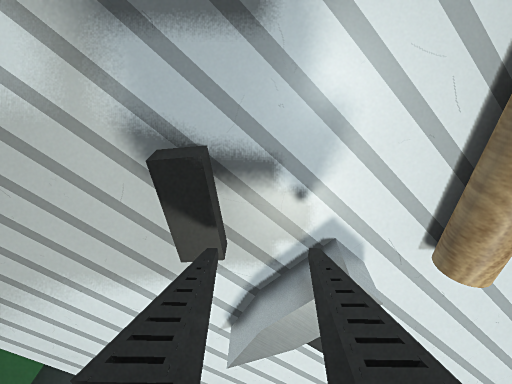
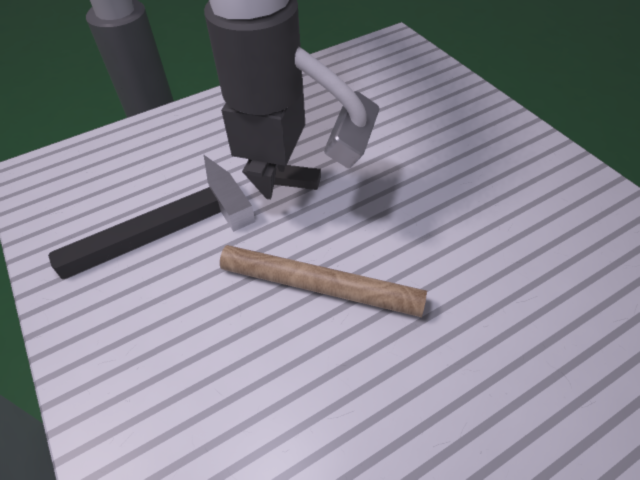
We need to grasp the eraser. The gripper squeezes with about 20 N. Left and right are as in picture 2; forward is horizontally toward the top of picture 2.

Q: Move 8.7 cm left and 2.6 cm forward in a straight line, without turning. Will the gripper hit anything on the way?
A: Yes
